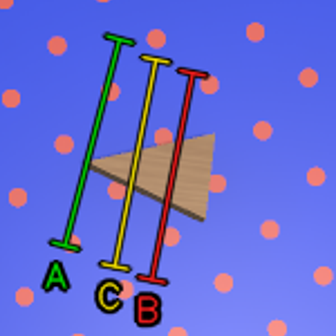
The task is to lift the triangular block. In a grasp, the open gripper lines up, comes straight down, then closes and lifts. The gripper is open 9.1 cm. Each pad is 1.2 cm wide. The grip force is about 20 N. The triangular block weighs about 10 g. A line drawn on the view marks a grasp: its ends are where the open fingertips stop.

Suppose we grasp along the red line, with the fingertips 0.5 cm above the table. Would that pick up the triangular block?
Yes
